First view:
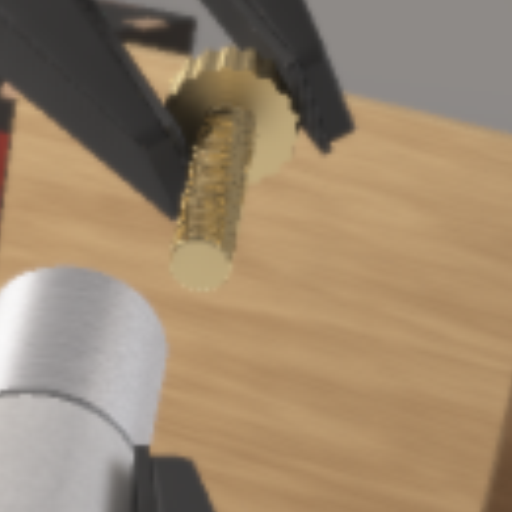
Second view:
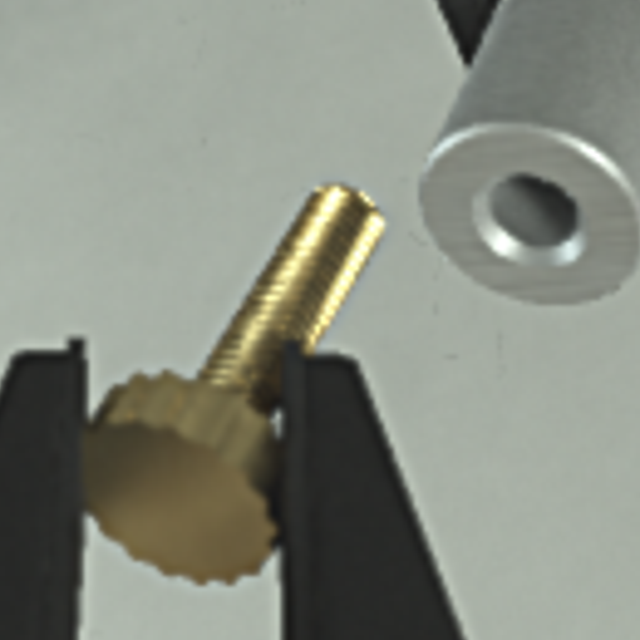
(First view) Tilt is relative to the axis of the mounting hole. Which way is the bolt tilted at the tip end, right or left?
Left

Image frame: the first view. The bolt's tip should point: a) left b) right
b

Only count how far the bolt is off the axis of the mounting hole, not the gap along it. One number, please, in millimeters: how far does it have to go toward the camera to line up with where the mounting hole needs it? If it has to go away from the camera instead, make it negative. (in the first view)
-7.6 mm

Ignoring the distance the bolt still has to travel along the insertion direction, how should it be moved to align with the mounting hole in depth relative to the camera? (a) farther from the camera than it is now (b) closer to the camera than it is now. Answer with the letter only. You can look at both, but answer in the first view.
a

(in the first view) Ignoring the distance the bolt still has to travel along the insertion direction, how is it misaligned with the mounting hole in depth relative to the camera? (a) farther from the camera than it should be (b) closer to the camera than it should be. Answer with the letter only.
b

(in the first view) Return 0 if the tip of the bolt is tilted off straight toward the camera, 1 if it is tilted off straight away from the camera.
1

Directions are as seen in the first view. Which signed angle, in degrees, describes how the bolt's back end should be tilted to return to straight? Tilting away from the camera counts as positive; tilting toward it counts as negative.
+3°

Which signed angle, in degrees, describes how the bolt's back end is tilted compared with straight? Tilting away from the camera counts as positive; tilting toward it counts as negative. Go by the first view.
-3°

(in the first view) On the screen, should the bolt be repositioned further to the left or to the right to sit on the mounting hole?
It should be repositioned further to the left.
